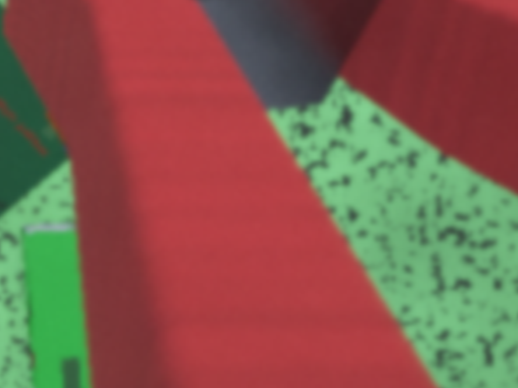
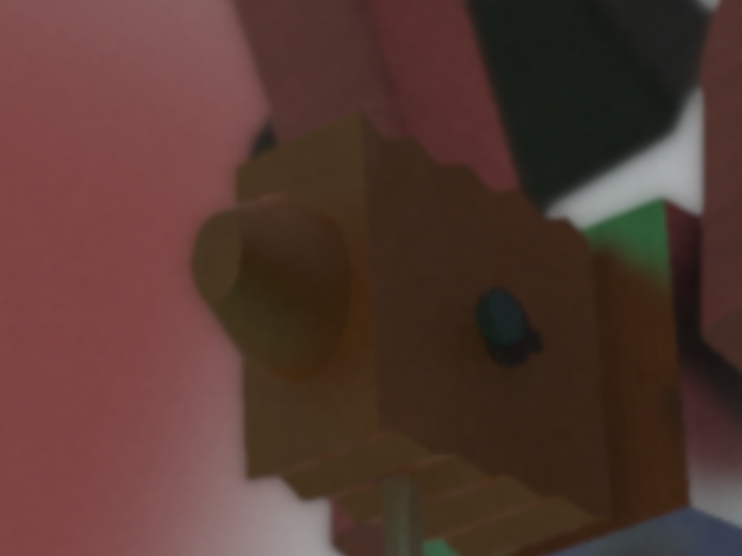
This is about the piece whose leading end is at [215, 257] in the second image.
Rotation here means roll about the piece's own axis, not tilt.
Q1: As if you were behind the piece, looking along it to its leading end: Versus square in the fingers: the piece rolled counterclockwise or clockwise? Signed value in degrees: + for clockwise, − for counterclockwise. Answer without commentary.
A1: -9
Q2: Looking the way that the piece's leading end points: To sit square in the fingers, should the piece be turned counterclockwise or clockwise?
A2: clockwise
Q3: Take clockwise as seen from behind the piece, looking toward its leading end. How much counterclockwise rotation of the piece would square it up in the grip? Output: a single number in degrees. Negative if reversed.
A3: -9
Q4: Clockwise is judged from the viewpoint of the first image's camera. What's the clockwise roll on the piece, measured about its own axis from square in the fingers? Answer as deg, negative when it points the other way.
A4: -9
